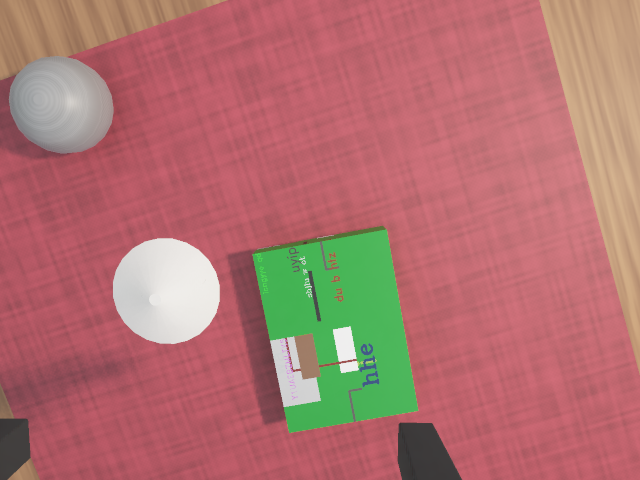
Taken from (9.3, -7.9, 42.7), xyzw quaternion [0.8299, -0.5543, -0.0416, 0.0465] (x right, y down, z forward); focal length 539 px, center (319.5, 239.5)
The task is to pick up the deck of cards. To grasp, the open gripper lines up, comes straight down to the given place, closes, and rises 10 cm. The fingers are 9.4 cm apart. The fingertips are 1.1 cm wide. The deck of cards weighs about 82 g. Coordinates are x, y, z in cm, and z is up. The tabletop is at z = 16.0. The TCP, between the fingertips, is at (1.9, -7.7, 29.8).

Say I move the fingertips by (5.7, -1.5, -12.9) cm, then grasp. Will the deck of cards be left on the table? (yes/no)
yes
